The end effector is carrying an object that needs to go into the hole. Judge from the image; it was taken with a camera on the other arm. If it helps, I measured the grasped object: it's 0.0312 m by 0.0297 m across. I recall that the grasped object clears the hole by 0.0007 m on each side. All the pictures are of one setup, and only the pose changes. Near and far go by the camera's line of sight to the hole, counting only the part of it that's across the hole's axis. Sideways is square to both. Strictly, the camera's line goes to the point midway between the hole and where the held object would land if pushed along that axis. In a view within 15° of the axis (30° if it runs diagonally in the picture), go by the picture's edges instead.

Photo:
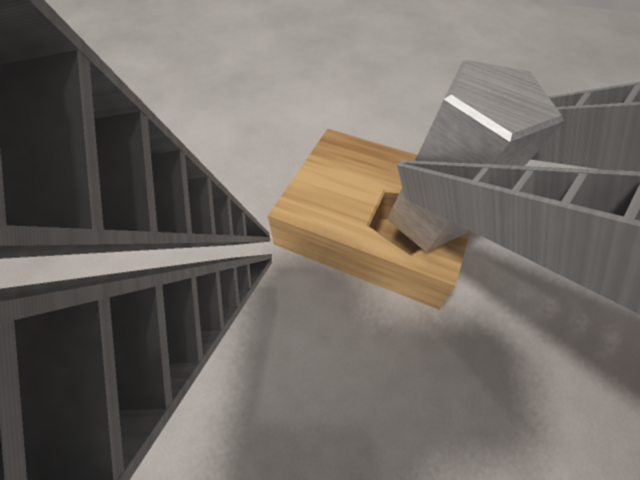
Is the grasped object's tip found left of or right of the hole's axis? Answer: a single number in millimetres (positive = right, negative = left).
+6
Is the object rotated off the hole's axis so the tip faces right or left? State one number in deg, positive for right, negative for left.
-7
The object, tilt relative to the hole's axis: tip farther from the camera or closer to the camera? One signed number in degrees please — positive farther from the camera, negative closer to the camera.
+1
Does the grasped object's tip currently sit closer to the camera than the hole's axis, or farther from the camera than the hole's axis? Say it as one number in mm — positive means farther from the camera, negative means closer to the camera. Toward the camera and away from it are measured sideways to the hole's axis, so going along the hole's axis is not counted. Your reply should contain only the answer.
0
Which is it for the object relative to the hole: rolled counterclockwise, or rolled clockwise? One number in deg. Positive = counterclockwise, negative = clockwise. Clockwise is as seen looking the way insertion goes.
-2

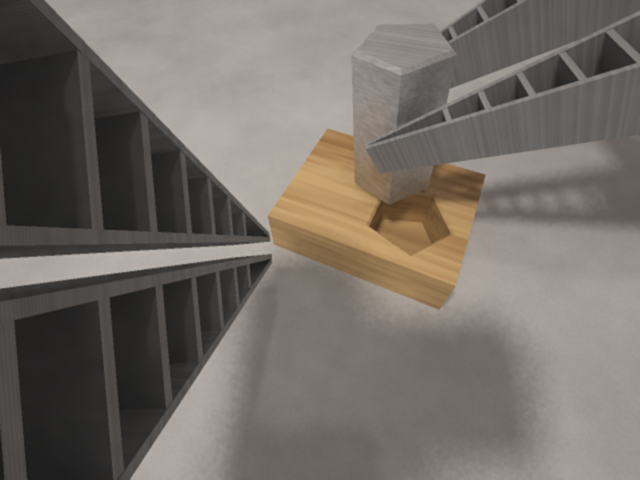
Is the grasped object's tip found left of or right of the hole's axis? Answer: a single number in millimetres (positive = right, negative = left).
-12
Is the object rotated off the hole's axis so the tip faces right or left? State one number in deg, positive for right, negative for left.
+5
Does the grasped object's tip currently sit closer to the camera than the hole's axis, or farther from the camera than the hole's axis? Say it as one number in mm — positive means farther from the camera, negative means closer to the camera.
+18
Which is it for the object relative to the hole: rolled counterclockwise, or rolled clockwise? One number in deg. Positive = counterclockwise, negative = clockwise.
-3

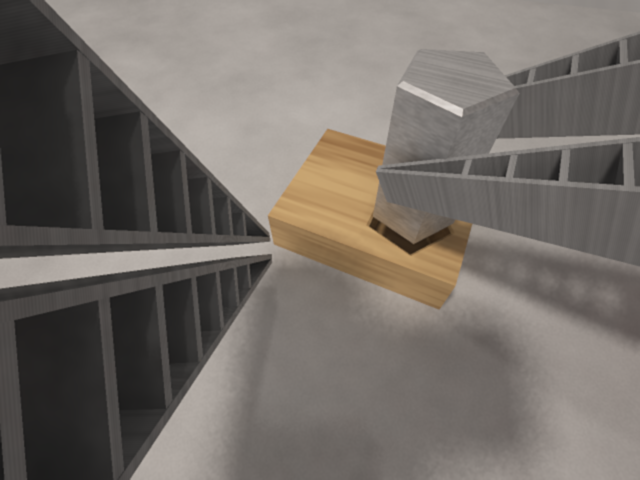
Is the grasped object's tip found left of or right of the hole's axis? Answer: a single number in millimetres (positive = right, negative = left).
0
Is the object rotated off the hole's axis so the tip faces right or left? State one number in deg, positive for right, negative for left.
0
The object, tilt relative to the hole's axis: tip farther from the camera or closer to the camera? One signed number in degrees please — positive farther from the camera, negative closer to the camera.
0
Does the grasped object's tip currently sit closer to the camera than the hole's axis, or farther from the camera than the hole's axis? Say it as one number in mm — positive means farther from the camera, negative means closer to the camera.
0
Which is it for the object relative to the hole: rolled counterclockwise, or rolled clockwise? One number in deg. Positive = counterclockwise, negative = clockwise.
0

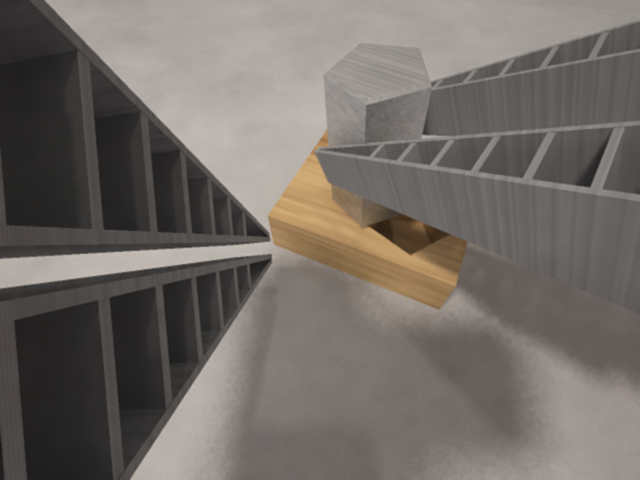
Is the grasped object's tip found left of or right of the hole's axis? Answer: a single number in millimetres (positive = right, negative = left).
-17
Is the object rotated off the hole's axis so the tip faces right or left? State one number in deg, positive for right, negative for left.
+4
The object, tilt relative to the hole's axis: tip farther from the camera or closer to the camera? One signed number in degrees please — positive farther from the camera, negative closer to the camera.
+1
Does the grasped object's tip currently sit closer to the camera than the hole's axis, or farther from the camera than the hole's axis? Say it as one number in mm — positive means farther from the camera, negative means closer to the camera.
+5
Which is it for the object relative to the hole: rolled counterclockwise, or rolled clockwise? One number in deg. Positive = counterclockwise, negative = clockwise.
-11

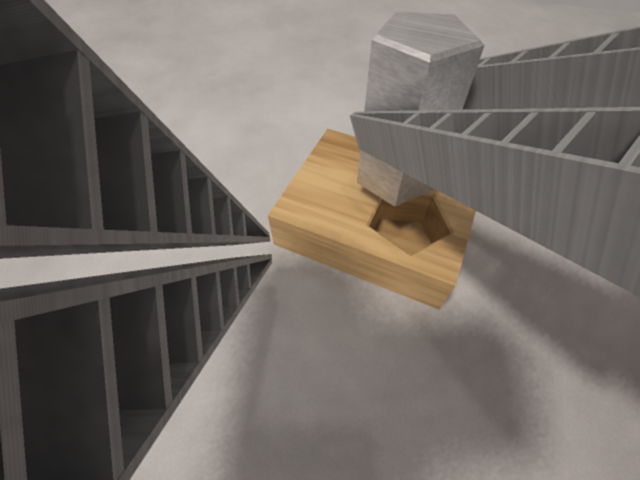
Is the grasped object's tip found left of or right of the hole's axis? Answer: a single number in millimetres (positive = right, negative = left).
-10
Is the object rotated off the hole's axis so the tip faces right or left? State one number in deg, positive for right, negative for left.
+1
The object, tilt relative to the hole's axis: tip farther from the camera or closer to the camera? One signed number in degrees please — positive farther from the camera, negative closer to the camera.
-3
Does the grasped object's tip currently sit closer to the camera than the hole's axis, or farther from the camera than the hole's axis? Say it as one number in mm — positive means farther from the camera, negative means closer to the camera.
+12
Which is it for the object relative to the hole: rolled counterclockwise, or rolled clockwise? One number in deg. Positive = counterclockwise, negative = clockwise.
-1

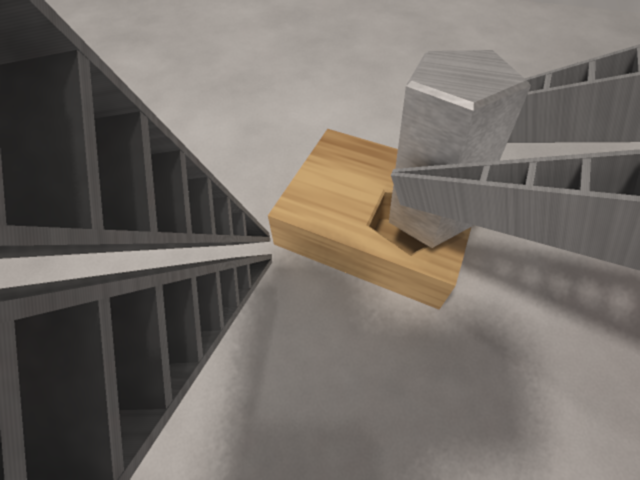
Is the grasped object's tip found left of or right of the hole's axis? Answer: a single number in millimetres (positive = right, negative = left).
+7
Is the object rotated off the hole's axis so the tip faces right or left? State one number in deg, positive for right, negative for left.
+5
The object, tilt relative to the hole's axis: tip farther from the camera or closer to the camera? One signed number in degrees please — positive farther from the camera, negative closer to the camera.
-2
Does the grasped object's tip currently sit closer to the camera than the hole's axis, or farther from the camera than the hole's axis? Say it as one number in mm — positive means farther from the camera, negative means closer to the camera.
0
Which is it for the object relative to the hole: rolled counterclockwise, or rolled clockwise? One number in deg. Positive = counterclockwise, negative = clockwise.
0

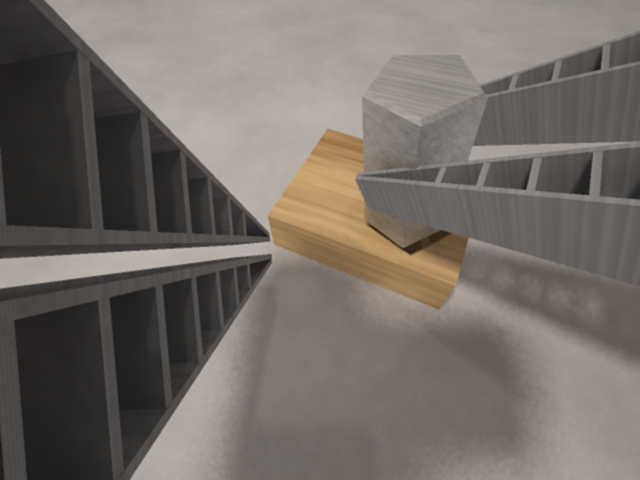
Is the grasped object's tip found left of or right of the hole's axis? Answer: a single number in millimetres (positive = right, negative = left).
-2
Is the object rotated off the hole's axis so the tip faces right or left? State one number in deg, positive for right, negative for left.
+5
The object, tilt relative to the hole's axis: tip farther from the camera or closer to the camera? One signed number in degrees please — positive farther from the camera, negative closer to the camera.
+3
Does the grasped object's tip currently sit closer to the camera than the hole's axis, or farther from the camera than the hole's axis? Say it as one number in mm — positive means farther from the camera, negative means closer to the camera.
-3
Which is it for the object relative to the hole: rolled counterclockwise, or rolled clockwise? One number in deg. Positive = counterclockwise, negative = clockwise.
-5

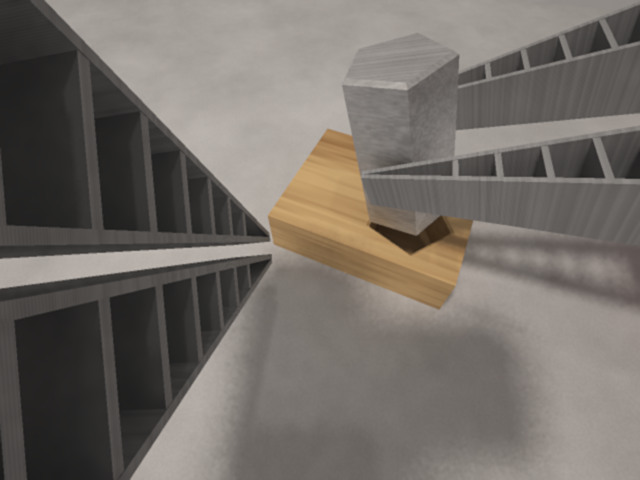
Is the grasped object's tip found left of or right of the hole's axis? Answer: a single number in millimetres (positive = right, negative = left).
-2
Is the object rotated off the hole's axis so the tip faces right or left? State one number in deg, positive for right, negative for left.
+15
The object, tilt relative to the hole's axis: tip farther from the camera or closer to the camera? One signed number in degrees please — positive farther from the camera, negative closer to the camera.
-1
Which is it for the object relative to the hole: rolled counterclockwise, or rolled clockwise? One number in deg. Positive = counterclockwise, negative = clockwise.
+10
